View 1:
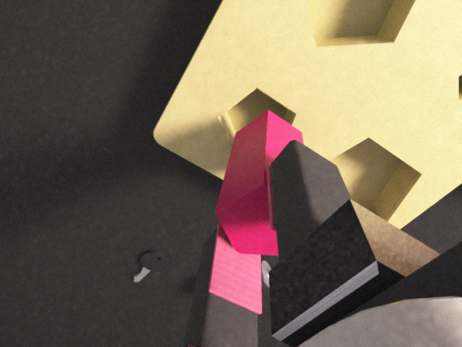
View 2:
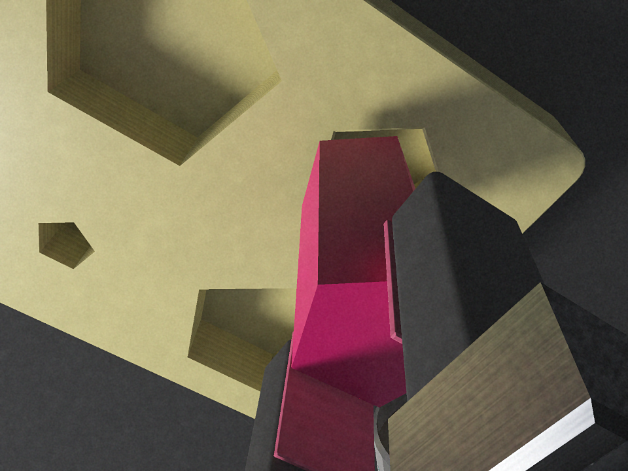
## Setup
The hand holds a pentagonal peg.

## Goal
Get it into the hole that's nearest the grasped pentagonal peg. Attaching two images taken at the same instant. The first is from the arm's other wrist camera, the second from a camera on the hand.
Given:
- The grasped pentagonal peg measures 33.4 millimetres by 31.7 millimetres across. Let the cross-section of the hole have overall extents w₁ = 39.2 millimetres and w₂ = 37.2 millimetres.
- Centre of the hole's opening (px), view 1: x=257, y=127
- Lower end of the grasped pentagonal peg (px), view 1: x=268, y=142
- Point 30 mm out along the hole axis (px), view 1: x=257, y=154
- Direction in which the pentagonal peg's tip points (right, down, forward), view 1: [0.13, -0.54, 0.83]
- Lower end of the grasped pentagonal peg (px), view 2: x=359, y=185
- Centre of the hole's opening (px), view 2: x=379, y=184
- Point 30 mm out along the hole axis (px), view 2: x=382, y=239
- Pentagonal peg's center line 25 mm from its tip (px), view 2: x=365, y=233
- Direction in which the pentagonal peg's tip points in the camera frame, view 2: [0.01, -0.54, 0.84]
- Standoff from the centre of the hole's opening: 0.009 m
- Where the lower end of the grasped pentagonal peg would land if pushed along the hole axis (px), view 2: x=359, y=171
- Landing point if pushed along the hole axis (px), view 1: x=267, y=134
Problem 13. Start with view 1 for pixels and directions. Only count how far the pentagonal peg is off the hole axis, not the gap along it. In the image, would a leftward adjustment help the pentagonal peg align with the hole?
Yes
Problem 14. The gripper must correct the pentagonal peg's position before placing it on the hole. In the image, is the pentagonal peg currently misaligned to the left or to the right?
To the right
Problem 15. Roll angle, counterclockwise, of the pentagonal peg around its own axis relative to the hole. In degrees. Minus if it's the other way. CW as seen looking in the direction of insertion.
0
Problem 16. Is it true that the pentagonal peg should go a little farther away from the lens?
No
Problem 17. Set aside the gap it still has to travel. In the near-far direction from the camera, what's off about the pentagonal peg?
It's too far from the camera.
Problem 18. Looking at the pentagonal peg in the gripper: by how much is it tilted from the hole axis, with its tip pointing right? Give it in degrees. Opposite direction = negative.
3
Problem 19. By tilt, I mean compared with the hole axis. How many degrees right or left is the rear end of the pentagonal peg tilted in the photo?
3° left.
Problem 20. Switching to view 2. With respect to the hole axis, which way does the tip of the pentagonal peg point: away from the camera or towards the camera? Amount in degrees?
0°
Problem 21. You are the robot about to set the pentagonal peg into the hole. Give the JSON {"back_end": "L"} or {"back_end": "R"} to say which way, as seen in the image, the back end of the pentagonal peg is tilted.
{"back_end": "R"}
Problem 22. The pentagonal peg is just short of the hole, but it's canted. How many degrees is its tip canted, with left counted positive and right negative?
+3°
